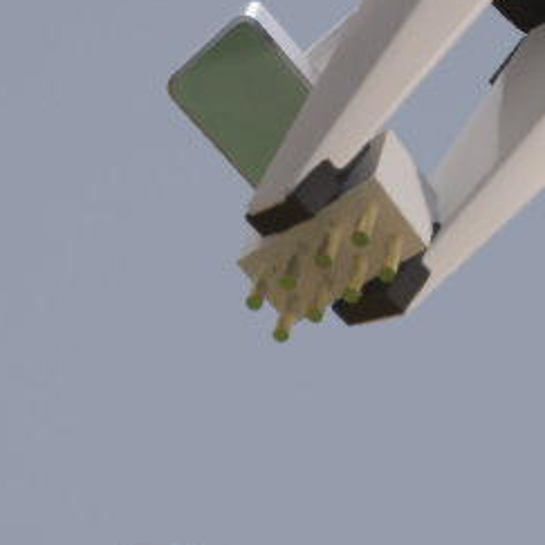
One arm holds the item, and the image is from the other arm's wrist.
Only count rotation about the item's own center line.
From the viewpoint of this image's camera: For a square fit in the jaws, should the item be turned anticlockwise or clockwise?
Anticlockwise
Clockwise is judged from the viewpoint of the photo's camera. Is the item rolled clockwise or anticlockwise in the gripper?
Clockwise
